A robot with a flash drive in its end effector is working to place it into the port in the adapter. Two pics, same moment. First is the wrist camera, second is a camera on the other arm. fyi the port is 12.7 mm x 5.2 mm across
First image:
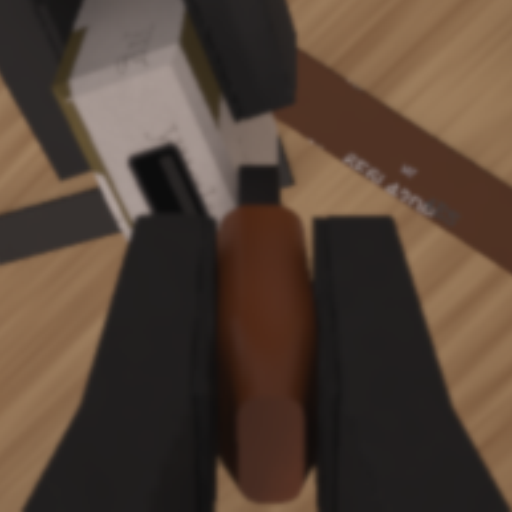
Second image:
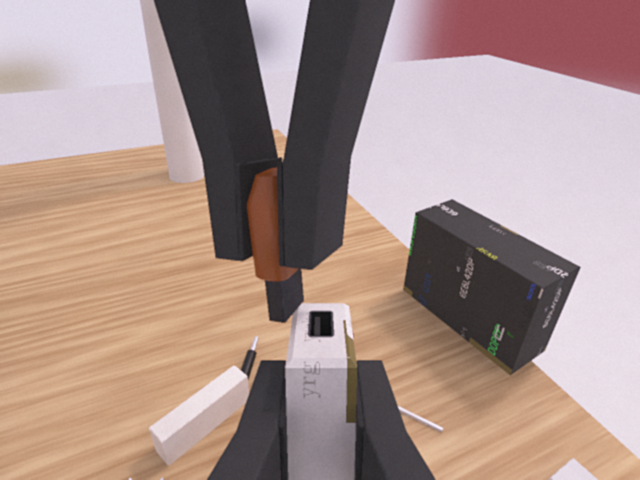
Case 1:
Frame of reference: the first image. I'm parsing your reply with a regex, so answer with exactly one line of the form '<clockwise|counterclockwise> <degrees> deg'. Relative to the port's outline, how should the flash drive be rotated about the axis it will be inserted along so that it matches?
counterclockwise 21 deg
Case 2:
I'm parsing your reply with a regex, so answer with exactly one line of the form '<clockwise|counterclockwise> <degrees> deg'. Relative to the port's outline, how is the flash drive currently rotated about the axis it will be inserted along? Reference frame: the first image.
clockwise 21 deg
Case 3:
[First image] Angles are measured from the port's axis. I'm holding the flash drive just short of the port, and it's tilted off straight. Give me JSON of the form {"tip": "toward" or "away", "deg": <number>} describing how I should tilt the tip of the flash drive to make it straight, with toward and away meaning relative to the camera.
{"tip": "toward", "deg": 4}
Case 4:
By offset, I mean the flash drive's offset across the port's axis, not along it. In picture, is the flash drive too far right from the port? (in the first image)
Yes
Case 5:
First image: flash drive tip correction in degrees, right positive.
2
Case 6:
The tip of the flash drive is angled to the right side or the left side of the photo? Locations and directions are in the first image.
It is angled to the left side.
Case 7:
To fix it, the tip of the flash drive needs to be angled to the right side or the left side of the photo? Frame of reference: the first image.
It needs to be angled to the right side.
